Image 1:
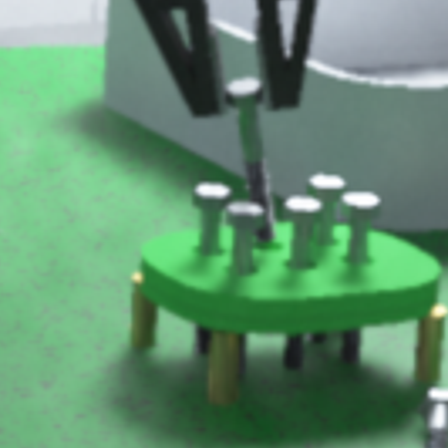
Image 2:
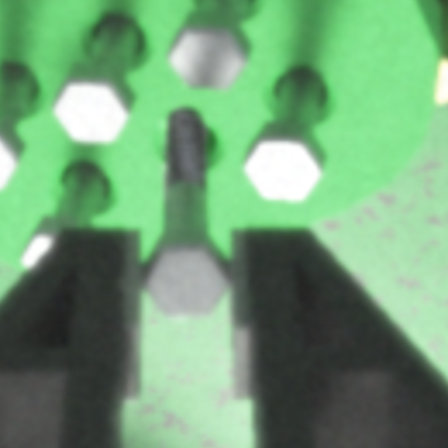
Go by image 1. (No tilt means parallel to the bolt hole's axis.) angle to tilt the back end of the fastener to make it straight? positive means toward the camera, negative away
-11°
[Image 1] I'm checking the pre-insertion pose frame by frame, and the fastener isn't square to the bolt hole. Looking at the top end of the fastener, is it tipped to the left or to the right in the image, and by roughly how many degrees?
To the left, about 11°
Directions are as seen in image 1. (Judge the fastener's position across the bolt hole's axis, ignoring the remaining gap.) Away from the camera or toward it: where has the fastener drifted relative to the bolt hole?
Toward it
